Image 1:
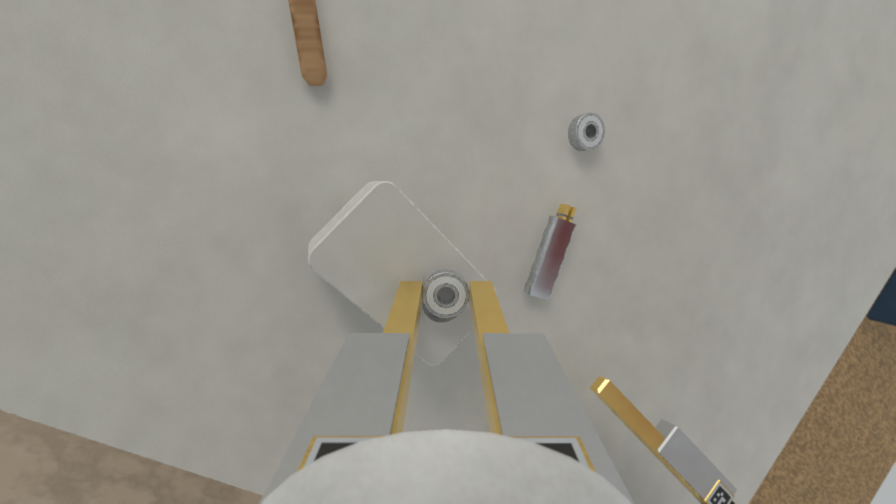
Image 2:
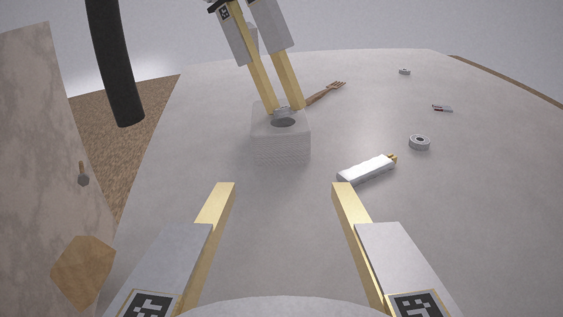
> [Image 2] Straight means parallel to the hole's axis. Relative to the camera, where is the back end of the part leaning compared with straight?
Away from the camera

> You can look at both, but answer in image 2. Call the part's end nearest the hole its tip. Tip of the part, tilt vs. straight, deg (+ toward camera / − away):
16°

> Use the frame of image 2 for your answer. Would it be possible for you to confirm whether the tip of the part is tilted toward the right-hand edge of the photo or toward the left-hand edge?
It is tilted toward the right-hand edge.

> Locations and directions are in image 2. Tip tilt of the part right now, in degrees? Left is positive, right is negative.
-13°

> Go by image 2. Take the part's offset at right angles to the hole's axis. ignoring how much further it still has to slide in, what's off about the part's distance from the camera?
it's too far

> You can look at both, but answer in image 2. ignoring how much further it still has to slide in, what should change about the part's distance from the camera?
make it closer

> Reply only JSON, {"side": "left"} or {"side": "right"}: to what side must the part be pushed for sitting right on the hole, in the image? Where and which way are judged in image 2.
{"side": "left"}

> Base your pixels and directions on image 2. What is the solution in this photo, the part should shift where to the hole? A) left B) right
A
